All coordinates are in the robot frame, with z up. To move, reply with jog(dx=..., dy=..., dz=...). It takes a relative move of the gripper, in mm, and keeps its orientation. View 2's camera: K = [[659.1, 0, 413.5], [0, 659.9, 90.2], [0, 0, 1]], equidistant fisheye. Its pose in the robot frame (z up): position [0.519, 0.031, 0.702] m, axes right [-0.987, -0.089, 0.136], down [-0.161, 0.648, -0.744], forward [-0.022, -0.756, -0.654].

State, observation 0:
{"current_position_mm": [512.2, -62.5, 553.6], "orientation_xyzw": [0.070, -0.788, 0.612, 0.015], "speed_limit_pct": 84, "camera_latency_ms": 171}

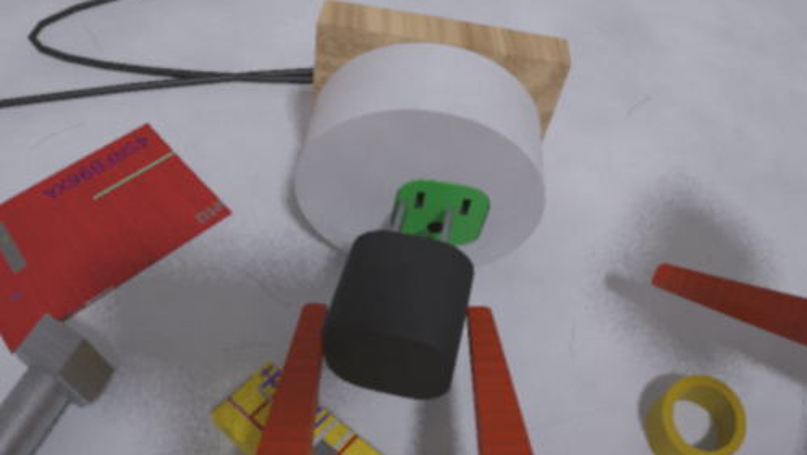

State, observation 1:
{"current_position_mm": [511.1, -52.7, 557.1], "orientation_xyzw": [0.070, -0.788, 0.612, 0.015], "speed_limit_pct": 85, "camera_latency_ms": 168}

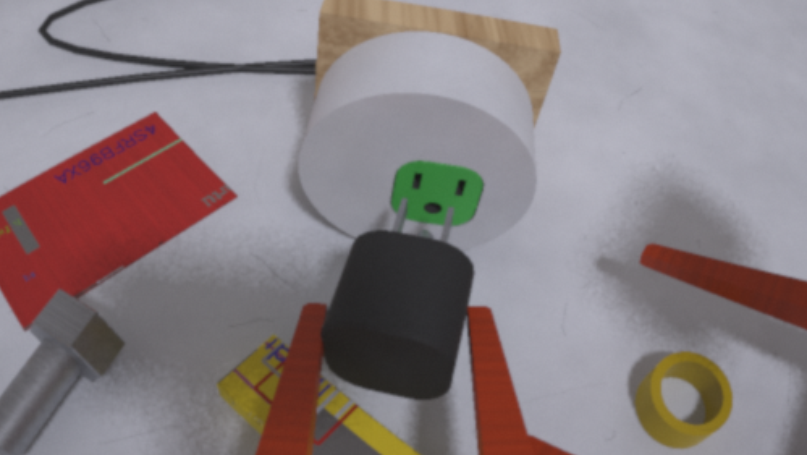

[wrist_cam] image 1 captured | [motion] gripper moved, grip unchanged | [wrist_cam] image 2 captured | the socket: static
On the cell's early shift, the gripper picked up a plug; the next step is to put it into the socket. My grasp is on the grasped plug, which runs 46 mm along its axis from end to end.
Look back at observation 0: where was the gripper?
[512.2, -62.5, 553.6]
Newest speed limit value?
85%
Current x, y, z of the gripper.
[511.1, -52.7, 557.1]
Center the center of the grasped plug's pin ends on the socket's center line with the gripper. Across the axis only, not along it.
jog(dx=-2.2, dy=0.0, dz=-3.0)
